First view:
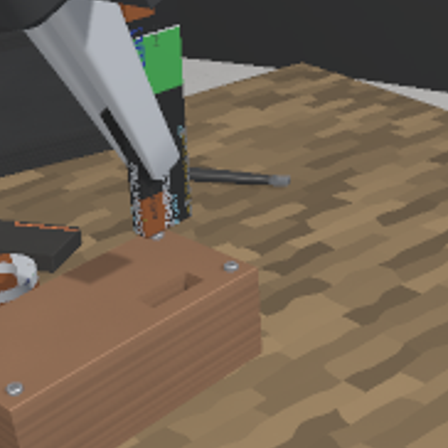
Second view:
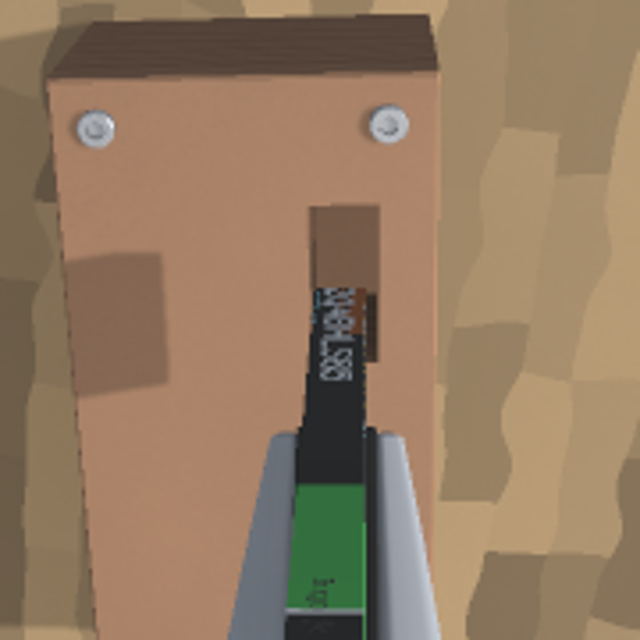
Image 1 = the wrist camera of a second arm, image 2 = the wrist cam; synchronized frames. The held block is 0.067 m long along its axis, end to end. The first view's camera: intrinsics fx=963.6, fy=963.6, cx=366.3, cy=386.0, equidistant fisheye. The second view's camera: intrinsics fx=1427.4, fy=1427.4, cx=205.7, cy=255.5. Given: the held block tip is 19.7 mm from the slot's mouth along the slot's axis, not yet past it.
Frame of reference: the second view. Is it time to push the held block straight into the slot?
Yes. It's lined up and straight, so guide it straight in.
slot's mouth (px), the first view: [170, 289]
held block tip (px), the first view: [163, 226]
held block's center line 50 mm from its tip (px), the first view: [148, 48]
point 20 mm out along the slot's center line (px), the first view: [163, 225]
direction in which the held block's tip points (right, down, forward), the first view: [-0.02, 0.80, 0.59]
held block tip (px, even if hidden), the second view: [340, 360]
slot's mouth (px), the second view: [343, 285]
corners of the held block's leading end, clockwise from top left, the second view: [322, 291], [357, 291], [358, 426], [324, 425]
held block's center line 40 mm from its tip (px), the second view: [332, 590]
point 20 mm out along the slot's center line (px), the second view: [340, 361]
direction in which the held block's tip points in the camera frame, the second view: [0.10, -0.37, 0.92]
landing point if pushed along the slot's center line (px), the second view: [343, 285]
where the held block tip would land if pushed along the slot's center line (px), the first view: [170, 289]
